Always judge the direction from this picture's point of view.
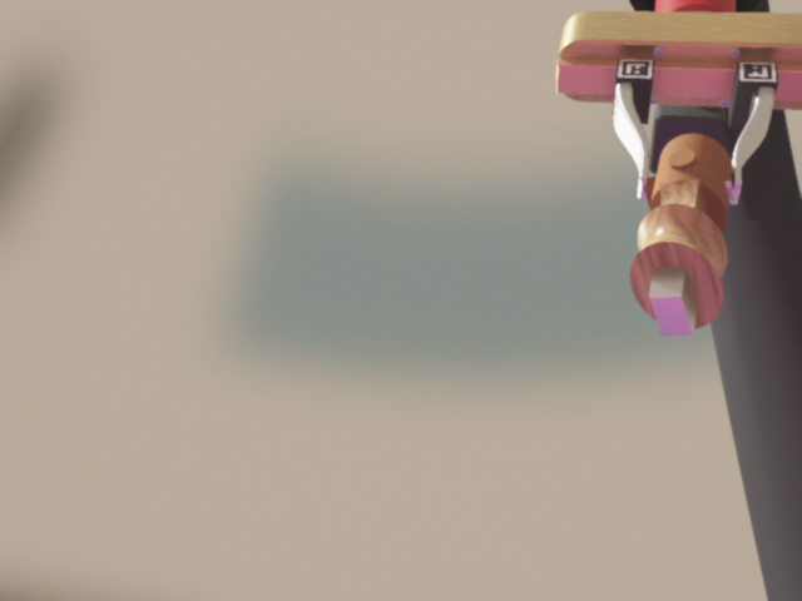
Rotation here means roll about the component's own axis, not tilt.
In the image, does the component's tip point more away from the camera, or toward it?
Toward

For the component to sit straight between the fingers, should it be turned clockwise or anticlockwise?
Clockwise
